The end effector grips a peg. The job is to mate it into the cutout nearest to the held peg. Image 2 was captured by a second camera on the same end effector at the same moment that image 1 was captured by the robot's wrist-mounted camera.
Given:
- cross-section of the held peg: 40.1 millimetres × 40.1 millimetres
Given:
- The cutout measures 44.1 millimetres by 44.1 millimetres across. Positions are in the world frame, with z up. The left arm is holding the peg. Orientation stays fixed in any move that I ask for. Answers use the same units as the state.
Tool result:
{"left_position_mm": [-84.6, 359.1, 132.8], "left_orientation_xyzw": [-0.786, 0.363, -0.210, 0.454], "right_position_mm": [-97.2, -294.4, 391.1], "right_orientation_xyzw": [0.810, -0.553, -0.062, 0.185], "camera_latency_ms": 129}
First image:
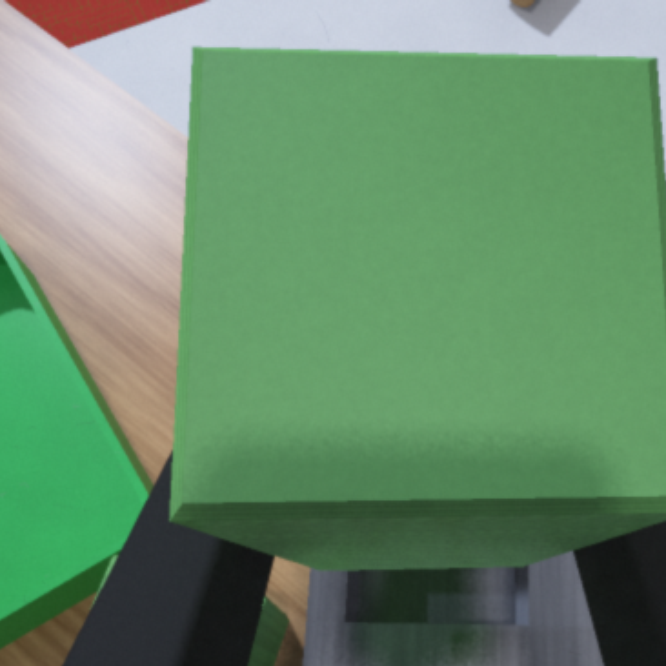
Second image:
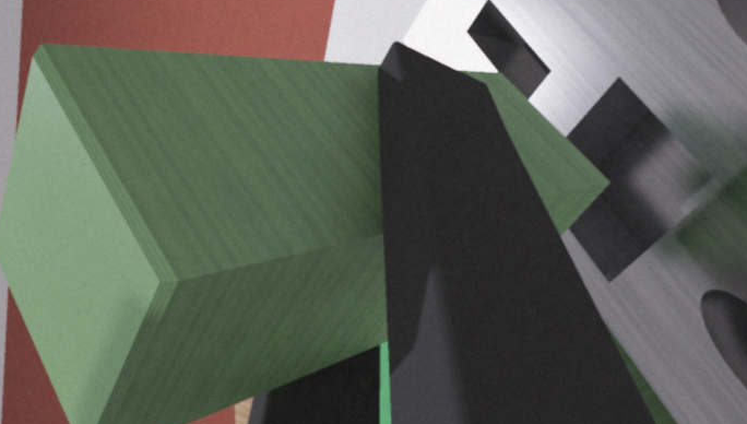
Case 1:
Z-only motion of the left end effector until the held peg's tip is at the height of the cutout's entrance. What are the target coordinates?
[-84.6, 359.1, 89.6]
